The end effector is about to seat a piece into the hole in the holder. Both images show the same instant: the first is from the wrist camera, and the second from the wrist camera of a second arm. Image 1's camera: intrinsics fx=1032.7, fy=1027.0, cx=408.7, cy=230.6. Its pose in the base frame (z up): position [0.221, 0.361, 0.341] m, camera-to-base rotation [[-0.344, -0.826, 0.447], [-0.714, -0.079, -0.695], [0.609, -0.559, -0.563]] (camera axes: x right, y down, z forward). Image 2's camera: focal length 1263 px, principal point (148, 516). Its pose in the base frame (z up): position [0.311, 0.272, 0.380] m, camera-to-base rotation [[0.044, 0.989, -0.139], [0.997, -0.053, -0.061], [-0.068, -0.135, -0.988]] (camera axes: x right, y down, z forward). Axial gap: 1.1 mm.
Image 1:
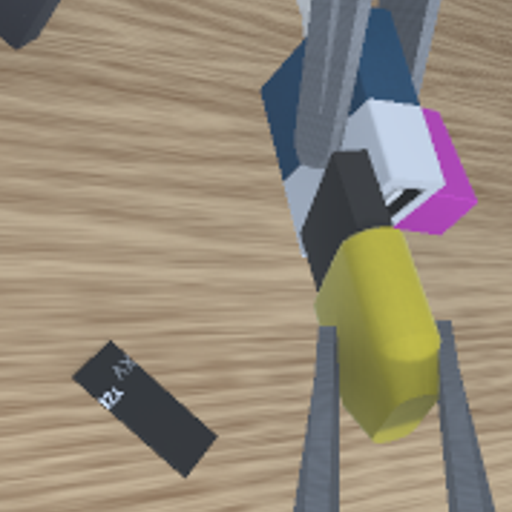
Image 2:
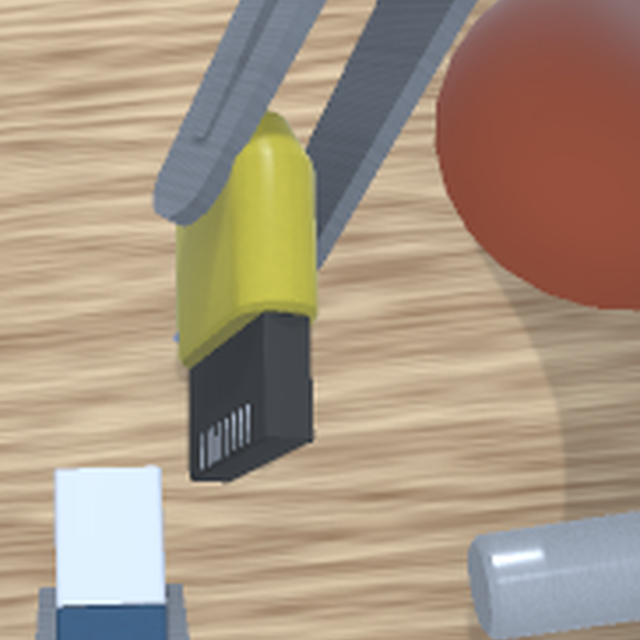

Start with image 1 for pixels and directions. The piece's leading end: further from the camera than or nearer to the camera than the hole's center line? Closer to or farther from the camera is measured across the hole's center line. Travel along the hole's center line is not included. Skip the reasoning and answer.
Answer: Nearer
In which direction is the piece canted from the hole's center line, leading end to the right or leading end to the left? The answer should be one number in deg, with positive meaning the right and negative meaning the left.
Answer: -2
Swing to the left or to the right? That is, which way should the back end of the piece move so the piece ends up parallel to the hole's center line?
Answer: Left
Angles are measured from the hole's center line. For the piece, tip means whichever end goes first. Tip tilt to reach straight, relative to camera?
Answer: 5° toward the camera.
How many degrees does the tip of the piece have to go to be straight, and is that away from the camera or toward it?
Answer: 5°, toward the camera
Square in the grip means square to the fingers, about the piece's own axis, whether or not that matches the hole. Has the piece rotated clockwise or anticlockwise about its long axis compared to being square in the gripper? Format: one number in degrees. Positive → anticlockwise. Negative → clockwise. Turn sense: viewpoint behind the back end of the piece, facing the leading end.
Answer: -18
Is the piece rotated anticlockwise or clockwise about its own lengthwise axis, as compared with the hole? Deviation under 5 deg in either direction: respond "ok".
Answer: Anticlockwise
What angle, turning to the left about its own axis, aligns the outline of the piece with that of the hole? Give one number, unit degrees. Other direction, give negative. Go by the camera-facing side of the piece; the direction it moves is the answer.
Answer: -17
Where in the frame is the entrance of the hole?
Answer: (371, 221)
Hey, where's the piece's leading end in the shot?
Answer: (331, 192)
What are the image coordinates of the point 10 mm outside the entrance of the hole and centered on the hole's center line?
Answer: (388, 282)
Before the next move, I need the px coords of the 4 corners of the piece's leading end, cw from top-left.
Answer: (331, 150), (366, 147), (330, 229), (299, 232)
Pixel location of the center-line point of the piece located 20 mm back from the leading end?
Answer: (374, 325)
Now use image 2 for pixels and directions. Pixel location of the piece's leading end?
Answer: (247, 463)
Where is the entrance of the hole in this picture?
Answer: (108, 504)
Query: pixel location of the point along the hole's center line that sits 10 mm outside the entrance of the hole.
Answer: (106, 412)
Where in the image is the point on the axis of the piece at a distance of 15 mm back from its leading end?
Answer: (243, 313)
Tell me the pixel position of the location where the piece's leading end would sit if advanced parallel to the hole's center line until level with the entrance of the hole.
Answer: (248, 473)
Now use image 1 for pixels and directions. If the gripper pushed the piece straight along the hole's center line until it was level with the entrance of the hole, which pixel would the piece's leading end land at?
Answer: (329, 185)
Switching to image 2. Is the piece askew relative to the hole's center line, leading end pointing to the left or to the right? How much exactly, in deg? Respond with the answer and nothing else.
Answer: 2 deg left
